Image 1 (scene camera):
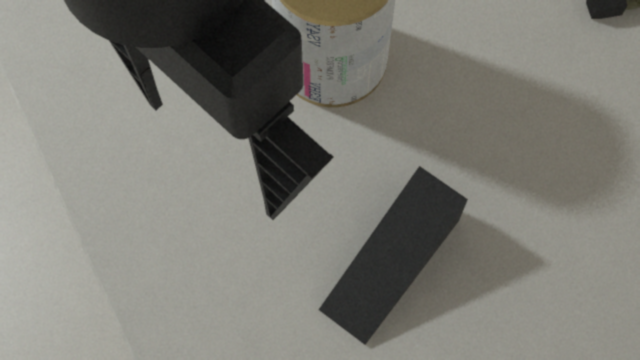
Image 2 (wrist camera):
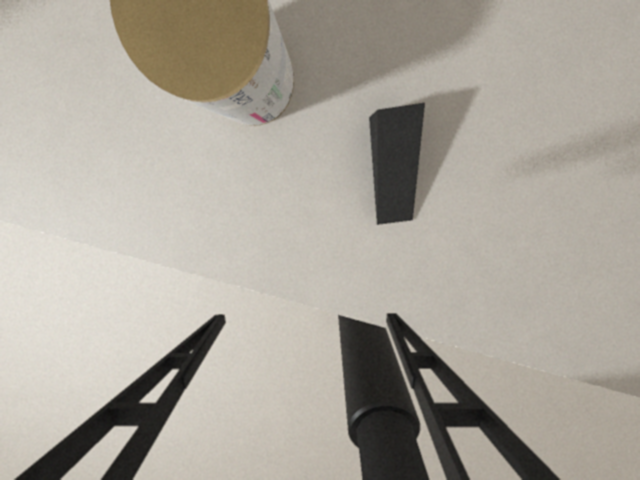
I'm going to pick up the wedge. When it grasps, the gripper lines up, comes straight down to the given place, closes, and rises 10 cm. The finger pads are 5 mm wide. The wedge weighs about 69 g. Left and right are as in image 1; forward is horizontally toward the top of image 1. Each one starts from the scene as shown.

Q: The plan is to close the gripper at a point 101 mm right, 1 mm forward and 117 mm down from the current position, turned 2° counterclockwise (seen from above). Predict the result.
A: The fingers miss it, and close on air.

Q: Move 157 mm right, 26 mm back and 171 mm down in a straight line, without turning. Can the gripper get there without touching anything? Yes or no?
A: No

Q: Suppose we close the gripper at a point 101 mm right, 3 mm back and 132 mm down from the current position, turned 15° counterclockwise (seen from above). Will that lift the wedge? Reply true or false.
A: true

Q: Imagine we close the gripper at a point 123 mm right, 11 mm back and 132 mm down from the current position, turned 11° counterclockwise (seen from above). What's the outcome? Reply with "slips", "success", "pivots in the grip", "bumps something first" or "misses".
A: bumps something first

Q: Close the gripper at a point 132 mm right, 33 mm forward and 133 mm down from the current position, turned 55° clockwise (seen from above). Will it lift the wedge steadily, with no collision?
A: No

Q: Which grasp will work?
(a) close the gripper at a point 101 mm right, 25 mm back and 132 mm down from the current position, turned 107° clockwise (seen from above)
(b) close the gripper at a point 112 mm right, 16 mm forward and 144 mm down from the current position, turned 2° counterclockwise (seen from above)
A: (b)

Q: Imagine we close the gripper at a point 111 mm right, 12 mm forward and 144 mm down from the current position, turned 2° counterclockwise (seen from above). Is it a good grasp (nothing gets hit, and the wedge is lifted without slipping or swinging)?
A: Yes

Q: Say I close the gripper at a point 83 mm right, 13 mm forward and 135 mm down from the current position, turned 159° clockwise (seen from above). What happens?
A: A finger hits the wedge on the way in.

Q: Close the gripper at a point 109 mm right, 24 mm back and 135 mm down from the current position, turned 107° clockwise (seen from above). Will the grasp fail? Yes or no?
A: Yes

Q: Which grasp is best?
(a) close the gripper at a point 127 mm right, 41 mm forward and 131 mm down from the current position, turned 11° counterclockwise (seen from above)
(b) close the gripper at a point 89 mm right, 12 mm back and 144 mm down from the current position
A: (b)

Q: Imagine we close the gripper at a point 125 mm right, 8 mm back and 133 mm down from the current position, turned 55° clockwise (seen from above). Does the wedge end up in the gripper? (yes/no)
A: no
